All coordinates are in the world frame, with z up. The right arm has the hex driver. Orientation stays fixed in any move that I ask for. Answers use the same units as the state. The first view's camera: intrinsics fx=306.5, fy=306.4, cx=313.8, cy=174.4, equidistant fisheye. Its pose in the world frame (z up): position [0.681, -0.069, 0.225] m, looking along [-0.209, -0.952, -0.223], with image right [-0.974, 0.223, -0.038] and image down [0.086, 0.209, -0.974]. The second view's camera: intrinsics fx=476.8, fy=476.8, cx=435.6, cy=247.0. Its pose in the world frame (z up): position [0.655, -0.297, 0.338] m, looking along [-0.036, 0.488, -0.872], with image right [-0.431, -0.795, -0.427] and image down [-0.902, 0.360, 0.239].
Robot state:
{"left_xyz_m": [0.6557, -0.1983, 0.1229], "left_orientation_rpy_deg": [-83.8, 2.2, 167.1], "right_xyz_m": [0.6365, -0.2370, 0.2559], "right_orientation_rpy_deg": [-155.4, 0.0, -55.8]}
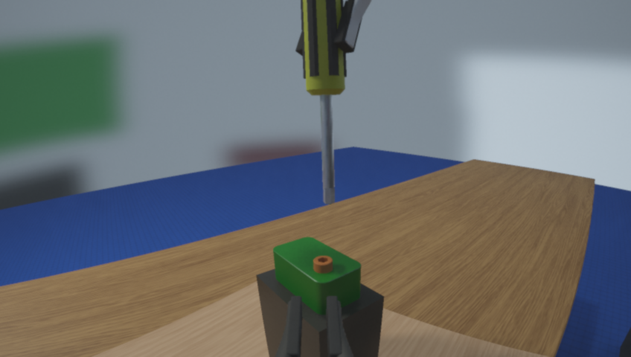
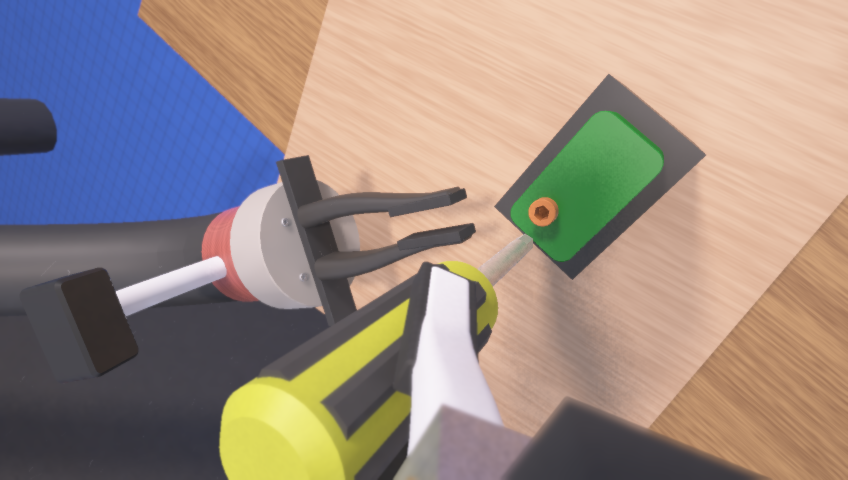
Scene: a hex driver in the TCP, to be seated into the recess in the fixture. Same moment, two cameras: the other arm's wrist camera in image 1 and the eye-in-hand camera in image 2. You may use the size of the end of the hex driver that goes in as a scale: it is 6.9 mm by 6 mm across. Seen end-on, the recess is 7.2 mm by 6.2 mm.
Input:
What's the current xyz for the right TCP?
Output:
[0.6365, -0.2370, 0.2559]
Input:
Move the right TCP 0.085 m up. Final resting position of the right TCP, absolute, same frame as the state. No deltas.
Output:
[0.6365, -0.2370, 0.3409]
